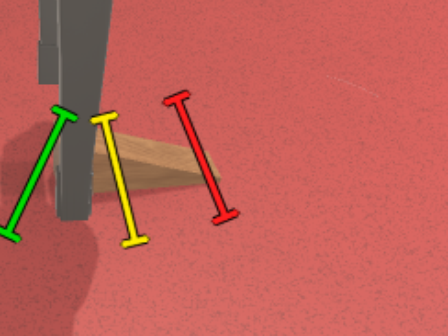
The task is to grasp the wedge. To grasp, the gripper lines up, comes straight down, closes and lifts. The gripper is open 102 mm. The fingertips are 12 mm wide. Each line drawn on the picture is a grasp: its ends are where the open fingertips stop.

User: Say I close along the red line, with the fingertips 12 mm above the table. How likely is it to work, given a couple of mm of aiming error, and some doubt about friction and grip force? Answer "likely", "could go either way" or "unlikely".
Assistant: unlikely
